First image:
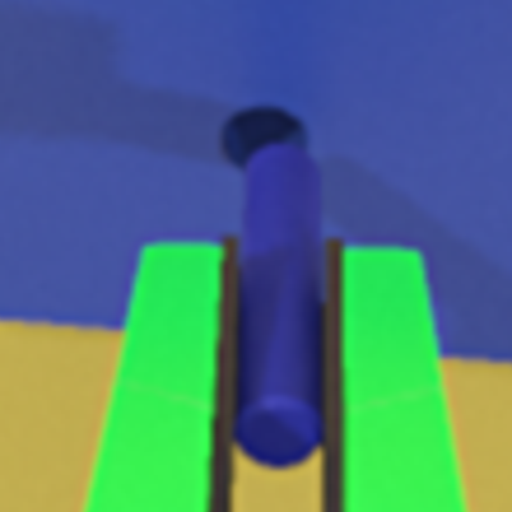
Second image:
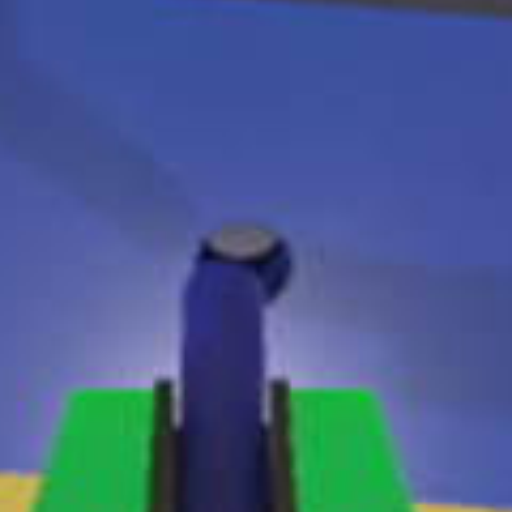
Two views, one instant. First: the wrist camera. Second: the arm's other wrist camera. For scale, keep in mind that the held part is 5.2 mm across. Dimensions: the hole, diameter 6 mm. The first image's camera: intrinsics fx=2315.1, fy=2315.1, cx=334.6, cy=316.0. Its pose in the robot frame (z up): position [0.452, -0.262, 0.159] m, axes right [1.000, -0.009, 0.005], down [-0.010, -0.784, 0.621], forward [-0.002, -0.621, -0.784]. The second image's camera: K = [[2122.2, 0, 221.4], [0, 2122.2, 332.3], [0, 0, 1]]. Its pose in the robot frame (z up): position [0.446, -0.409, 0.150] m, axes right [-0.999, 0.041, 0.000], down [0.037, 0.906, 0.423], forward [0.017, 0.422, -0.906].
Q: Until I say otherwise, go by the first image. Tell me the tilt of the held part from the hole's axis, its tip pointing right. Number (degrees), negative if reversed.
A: 0

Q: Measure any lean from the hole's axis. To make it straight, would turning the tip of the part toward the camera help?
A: Yes

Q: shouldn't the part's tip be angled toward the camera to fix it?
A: yes
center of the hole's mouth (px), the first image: [265, 144]
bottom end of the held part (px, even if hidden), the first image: [282, 173]
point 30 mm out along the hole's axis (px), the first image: [255, 422]
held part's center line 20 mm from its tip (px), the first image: [280, 329]
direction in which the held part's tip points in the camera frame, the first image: [-0.01, -0.54, 0.84]
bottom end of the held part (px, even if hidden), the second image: [223, 291]
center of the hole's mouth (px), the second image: [242, 266]
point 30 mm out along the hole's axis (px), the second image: [247, 490]
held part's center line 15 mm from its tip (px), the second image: [222, 420]
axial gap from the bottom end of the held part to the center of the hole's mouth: 3.8 mm
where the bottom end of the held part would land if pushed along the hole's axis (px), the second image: [223, 268]
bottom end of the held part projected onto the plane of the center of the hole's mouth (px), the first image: [283, 143]

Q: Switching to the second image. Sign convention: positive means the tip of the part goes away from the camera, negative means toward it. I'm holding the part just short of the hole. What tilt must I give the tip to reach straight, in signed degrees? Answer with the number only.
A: 6

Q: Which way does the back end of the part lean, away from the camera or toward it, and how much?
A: Away from the camera, 6 degrees.
